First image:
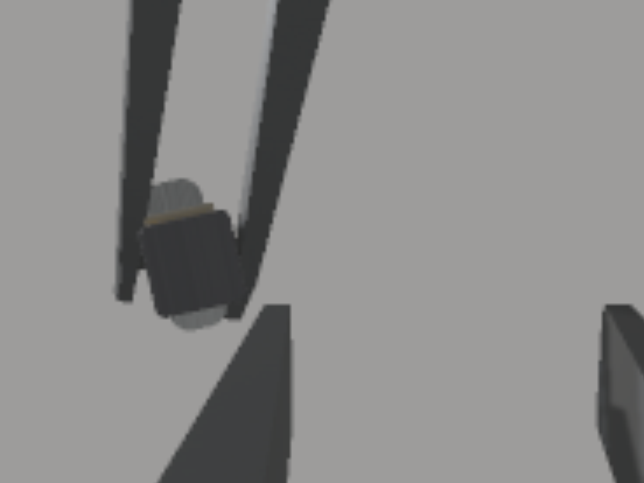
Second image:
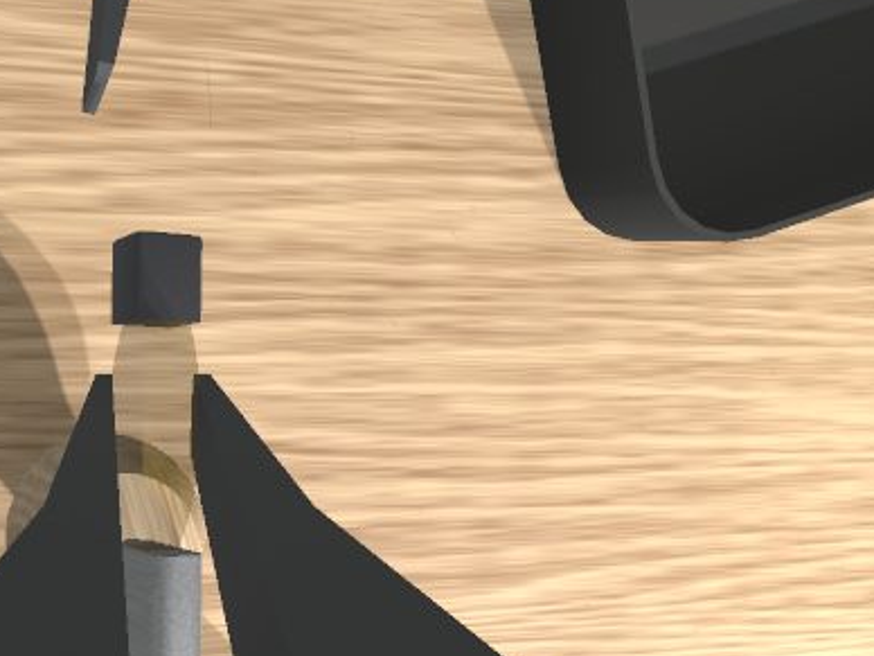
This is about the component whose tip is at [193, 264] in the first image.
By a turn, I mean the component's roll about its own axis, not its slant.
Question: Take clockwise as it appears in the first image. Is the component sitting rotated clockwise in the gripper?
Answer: no
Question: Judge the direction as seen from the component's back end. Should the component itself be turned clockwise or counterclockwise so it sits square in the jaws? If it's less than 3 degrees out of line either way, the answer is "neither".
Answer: counterclockwise
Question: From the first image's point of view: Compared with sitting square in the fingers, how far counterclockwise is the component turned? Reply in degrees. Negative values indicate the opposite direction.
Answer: 22
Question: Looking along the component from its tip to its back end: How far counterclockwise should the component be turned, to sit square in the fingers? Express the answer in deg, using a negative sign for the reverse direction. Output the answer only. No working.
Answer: -22
